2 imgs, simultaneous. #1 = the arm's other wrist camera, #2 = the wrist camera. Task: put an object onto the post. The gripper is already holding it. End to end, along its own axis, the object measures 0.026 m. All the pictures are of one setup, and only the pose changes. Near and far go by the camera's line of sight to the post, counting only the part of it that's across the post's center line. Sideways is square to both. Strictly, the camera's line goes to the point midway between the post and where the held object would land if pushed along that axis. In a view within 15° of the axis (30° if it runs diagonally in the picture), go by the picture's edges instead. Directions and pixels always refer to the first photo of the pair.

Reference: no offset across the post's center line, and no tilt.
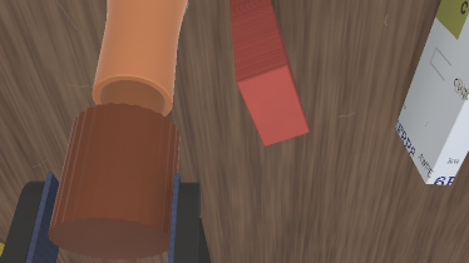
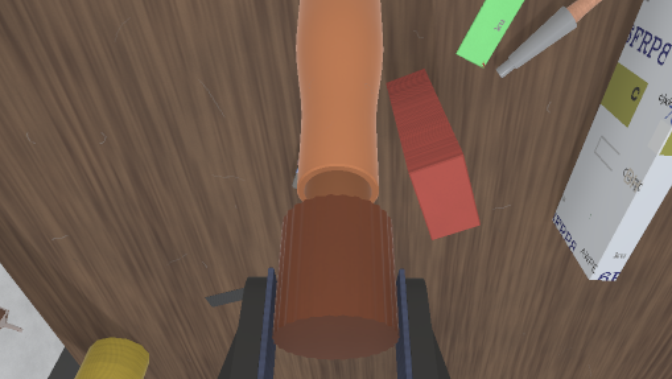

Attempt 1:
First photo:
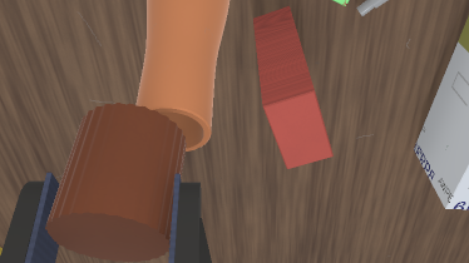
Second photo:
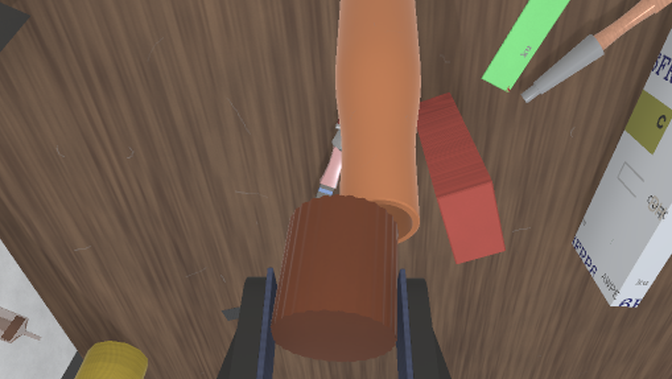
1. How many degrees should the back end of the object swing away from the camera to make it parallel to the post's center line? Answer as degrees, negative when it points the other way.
1.1
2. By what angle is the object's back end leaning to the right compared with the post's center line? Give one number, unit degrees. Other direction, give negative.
-2.6
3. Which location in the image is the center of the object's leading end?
(134, 137)
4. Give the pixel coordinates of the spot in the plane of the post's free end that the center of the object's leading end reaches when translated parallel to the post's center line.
(137, 123)
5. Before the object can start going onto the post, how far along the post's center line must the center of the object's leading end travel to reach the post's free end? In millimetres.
4 mm

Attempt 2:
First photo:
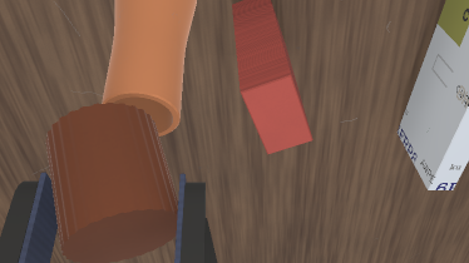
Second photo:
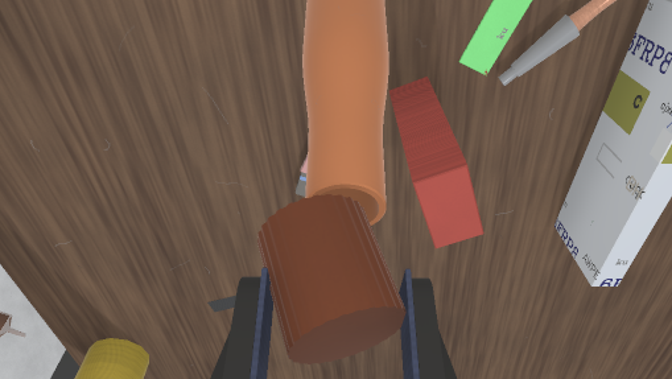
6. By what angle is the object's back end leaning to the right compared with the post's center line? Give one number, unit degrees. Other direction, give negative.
17.3
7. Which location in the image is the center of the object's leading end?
(103, 137)
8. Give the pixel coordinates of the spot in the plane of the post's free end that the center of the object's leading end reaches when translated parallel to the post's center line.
(108, 110)
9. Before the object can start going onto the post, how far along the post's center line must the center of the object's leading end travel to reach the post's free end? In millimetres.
8 mm

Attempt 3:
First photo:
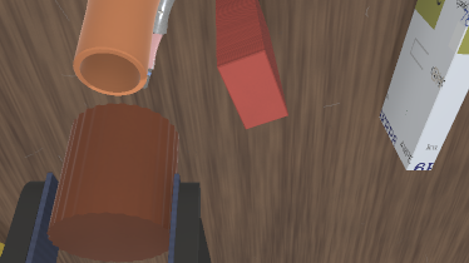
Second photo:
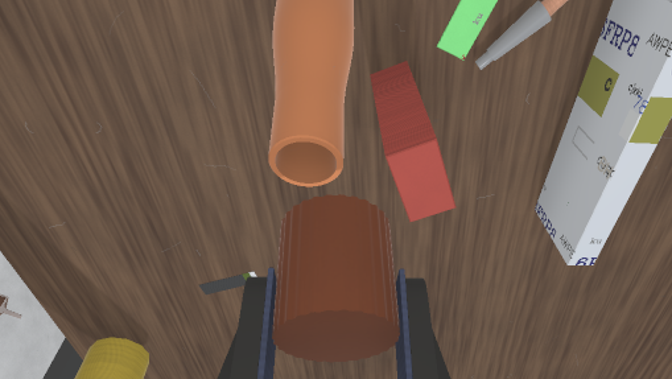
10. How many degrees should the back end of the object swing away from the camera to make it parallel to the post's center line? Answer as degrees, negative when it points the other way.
3.5
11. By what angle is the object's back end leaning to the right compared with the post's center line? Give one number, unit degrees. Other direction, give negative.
0.2
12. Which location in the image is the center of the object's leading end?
(126, 137)
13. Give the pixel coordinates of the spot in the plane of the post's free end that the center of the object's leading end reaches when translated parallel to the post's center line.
(137, 63)
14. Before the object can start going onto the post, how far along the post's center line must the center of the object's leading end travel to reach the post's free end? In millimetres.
23 mm
